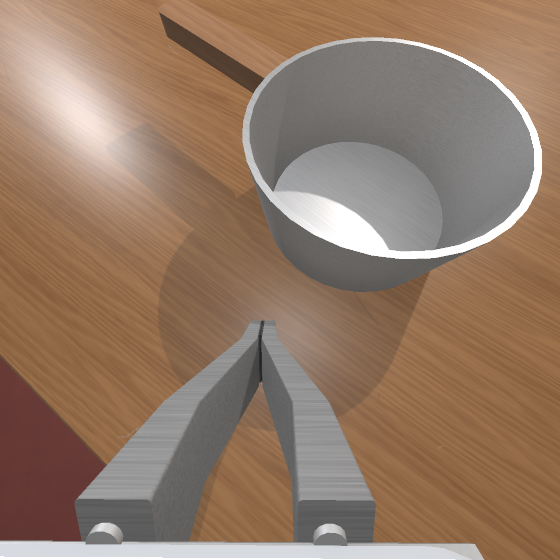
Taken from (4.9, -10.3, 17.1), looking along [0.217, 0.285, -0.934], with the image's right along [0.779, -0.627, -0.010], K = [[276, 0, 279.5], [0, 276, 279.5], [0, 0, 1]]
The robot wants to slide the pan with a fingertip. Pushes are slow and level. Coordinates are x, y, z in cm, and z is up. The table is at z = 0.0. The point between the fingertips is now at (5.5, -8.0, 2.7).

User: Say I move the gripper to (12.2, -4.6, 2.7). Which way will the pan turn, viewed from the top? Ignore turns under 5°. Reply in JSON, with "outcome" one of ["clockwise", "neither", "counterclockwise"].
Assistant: {"outcome": "neither"}
